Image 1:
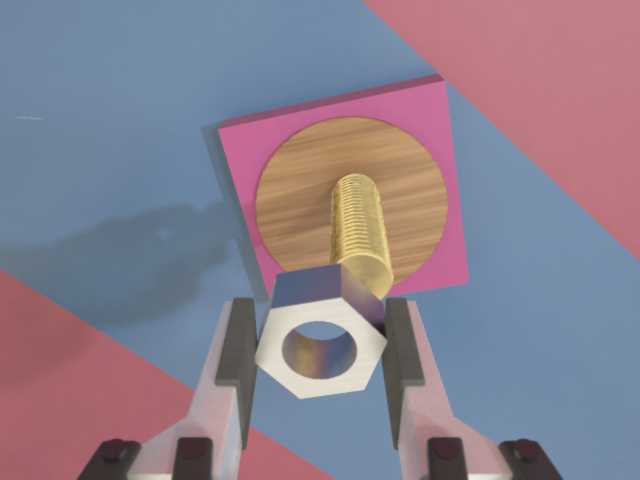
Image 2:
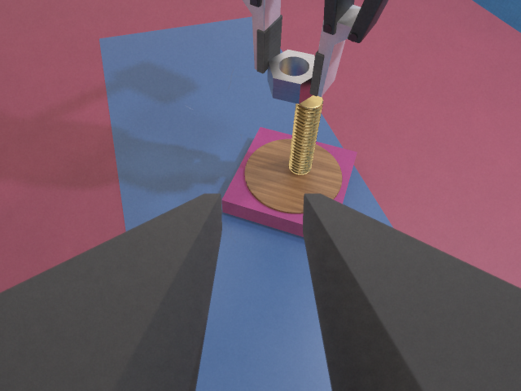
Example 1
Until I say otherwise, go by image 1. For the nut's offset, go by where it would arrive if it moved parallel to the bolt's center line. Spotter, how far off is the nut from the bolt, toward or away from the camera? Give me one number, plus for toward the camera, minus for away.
-5.4 mm
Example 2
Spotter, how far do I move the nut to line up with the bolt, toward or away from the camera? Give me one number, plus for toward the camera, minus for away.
+5.4 mm
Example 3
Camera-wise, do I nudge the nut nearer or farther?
nearer
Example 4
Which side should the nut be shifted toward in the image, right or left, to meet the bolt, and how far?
Right, 12.0 mm
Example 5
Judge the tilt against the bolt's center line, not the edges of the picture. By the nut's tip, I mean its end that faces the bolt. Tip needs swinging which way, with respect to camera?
Away from the camera.
